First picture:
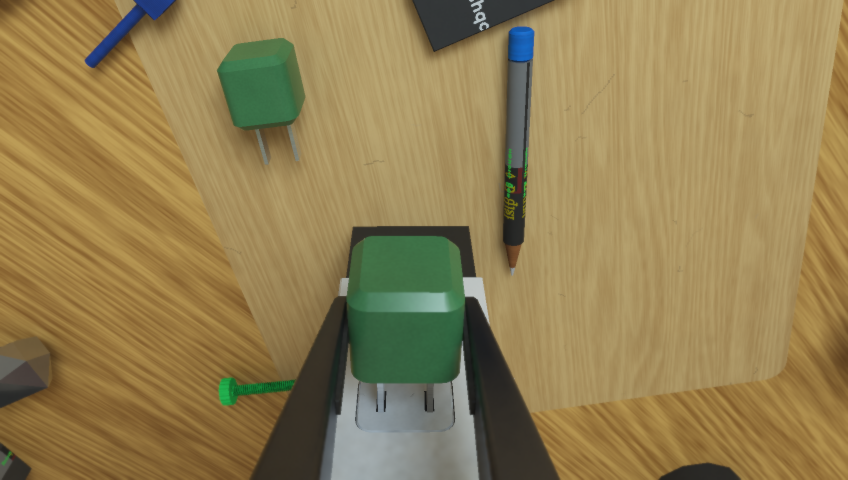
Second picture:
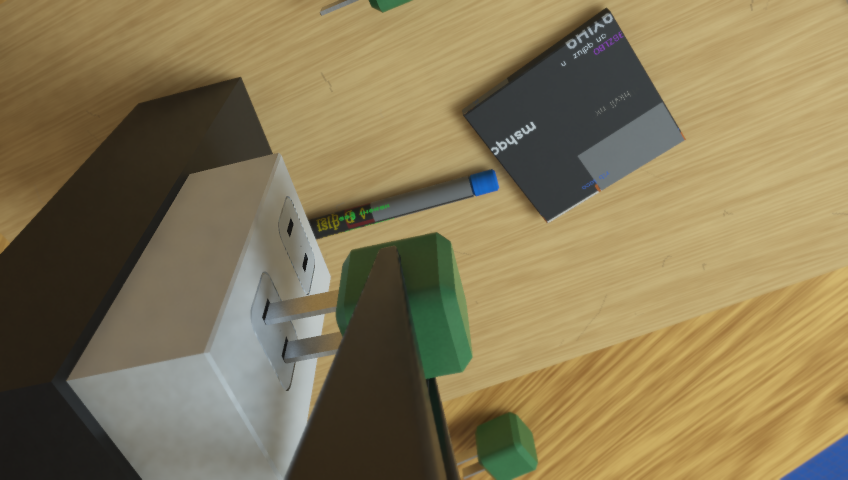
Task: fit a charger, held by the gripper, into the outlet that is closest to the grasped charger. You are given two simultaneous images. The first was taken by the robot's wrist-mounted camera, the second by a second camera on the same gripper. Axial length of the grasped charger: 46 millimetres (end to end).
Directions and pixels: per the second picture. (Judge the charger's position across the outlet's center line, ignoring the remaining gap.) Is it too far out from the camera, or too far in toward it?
Too far in toward the camera, 0.9 mm.
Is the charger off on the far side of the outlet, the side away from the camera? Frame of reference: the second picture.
No
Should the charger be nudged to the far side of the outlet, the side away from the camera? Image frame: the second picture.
Yes
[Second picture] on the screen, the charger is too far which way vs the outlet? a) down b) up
a
